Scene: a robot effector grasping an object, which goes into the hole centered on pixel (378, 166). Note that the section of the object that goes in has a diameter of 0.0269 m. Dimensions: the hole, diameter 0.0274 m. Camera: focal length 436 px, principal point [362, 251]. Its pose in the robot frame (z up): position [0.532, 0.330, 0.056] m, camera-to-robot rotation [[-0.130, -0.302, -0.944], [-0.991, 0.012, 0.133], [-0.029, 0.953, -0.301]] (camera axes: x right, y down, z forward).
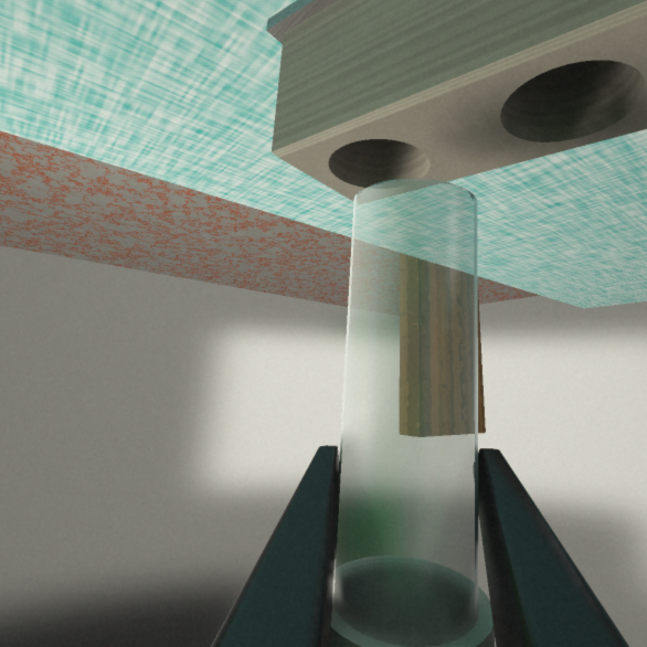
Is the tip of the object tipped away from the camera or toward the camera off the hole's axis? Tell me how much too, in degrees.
6° toward
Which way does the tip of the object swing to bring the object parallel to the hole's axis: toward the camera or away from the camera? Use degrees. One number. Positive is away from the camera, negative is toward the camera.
6
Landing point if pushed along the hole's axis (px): [414, 131]
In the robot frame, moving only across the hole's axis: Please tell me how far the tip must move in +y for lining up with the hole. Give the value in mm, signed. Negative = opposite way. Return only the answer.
9.8
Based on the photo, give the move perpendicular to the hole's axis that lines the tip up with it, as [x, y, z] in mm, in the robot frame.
[-16.0, 9.8, 0.0]
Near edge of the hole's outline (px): [377, 138]
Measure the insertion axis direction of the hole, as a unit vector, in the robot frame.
[0.00, 0.00, -1.00]
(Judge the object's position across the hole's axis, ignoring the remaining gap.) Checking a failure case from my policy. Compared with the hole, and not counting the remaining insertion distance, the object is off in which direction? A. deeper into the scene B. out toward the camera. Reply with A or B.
B
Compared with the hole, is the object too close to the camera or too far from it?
Too close
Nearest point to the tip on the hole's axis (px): [377, 225]
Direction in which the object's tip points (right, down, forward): [0.05, -0.98, 0.20]
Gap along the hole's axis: 17.1 mm
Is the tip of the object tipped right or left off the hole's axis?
Right
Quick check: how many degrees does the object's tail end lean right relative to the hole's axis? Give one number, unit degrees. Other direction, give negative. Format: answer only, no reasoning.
-2
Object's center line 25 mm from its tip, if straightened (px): [415, 310]
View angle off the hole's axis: 61°
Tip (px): [414, 198]
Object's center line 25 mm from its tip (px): [411, 312]
